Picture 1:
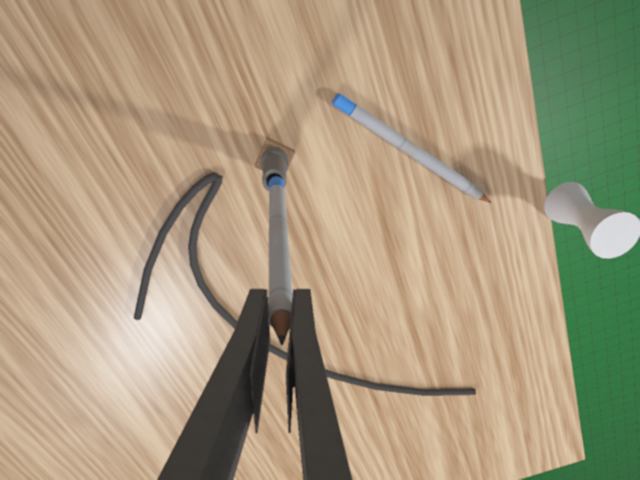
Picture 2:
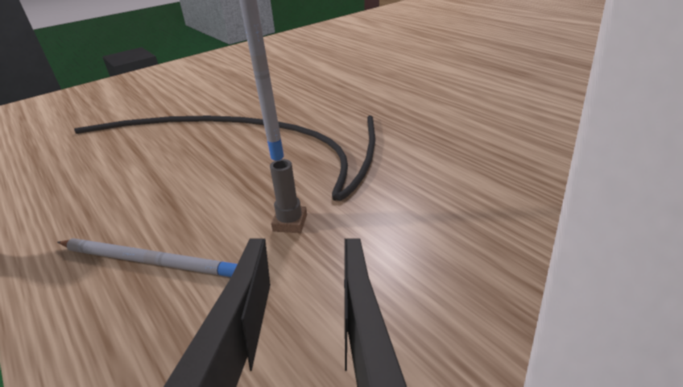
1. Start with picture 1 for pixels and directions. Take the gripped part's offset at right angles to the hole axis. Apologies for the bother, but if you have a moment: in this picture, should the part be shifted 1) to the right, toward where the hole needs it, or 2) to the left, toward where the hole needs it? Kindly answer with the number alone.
2
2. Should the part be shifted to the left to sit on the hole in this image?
Yes
